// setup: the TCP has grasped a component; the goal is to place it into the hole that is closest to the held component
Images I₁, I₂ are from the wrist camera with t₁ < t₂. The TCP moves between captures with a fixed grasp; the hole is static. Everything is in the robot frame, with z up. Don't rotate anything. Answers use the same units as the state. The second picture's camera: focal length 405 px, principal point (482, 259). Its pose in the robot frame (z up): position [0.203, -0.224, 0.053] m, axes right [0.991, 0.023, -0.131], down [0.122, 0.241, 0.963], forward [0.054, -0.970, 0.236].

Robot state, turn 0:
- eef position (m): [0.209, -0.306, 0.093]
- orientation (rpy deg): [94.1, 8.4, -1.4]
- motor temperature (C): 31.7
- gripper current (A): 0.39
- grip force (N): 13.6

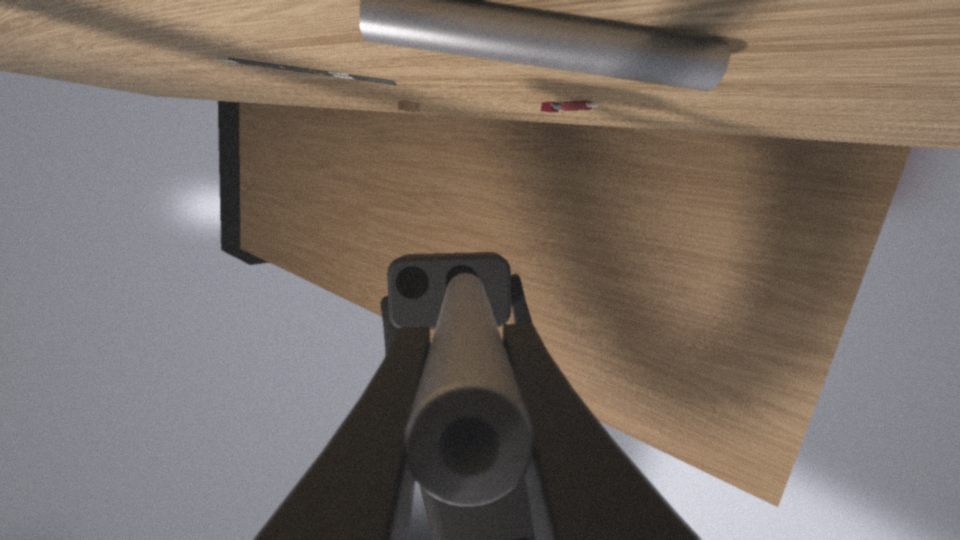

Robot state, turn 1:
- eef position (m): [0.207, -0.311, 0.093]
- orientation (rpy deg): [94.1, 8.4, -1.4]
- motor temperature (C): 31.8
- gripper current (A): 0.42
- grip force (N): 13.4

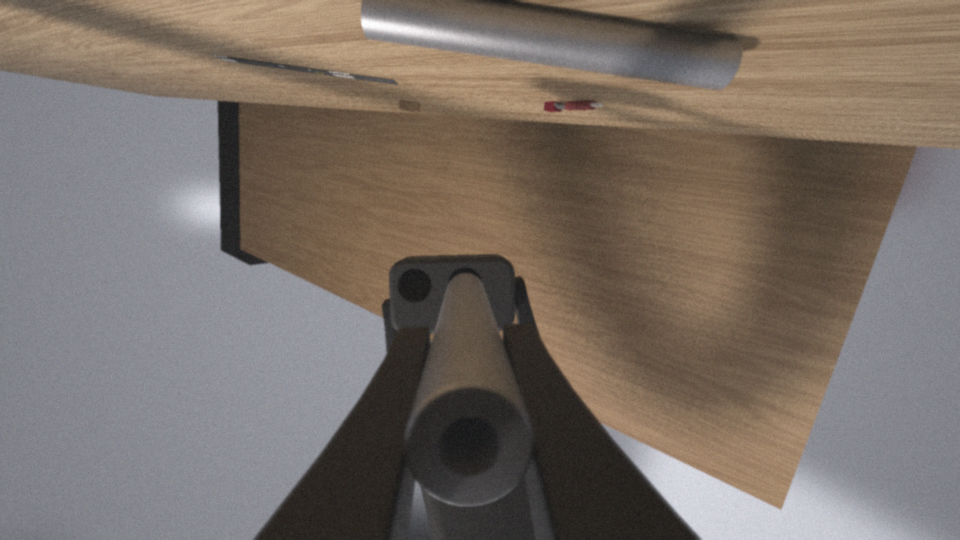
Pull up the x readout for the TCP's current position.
0.207

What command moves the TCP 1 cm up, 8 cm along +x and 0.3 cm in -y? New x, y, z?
[0.287, -0.314, 0.103]

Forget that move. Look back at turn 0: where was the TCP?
[0.209, -0.306, 0.093]

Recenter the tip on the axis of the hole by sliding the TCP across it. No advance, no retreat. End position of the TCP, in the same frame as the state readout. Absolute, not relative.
[0.207, -0.311, 0.093]
